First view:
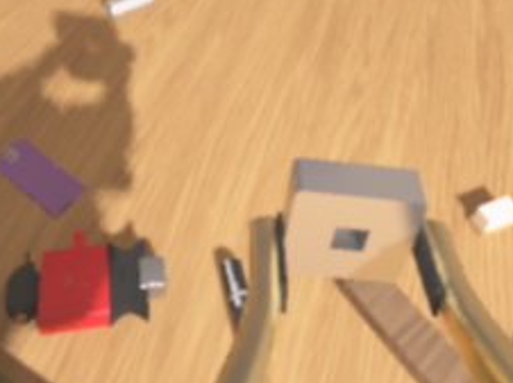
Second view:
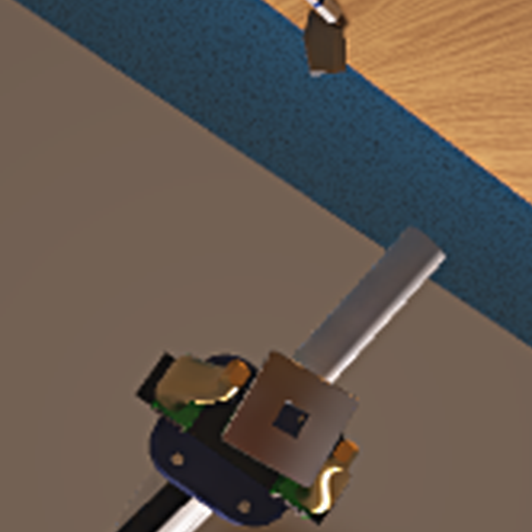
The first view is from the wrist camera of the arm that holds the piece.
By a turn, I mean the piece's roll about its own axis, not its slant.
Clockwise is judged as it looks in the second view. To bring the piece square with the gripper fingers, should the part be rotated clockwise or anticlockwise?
clockwise
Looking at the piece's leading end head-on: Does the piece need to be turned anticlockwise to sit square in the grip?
no
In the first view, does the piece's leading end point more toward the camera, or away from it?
away
